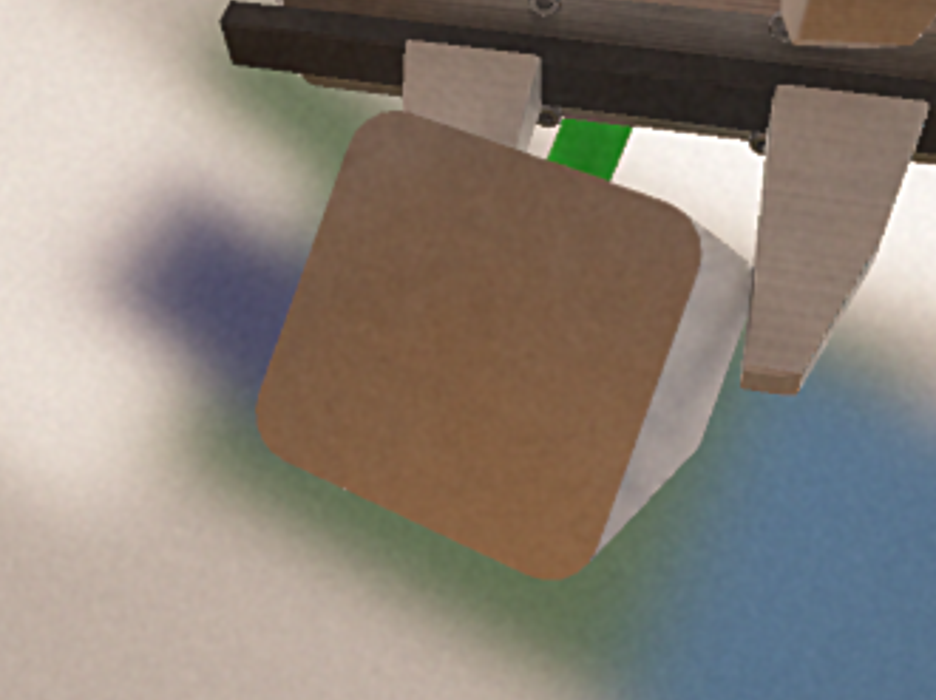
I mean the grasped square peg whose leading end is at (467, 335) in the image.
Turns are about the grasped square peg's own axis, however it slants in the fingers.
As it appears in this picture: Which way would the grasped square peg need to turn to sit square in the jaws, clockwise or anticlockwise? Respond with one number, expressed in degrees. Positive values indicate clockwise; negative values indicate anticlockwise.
-12
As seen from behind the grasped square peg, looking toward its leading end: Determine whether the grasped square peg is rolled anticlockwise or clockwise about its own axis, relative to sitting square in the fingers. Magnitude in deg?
Anticlockwise, 12 degrees
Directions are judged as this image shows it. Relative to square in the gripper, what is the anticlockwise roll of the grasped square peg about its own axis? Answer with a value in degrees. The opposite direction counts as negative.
-12
